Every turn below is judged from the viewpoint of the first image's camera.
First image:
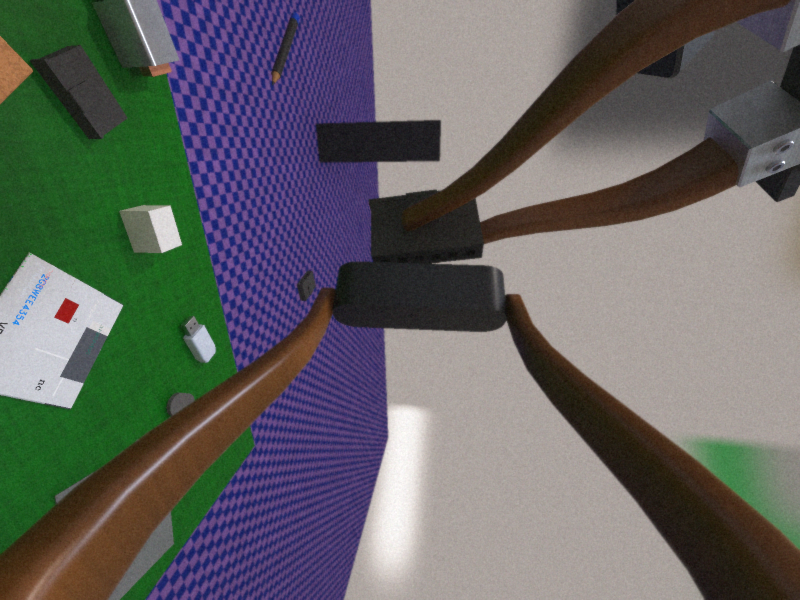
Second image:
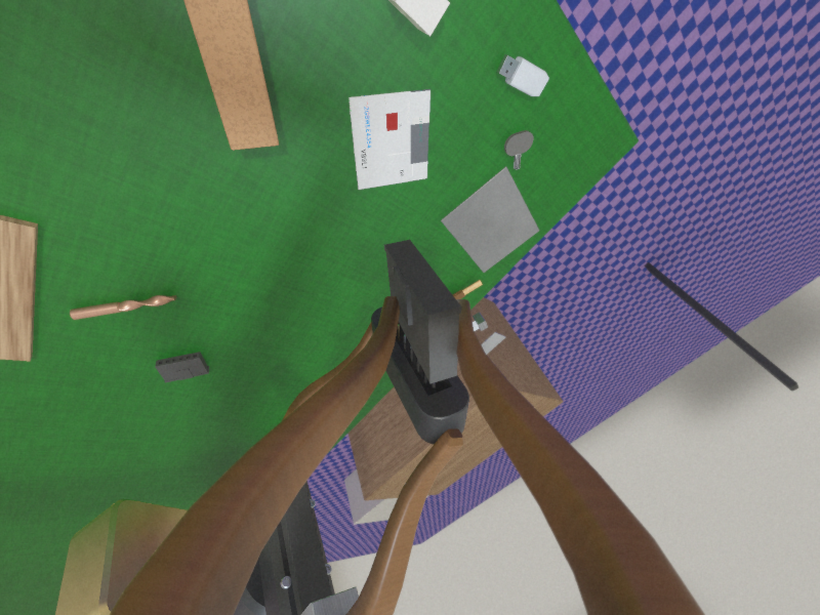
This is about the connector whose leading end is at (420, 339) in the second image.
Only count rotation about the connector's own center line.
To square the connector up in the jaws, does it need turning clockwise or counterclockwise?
Counterclockwise
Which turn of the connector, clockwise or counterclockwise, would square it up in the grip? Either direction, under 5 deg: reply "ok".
Counterclockwise
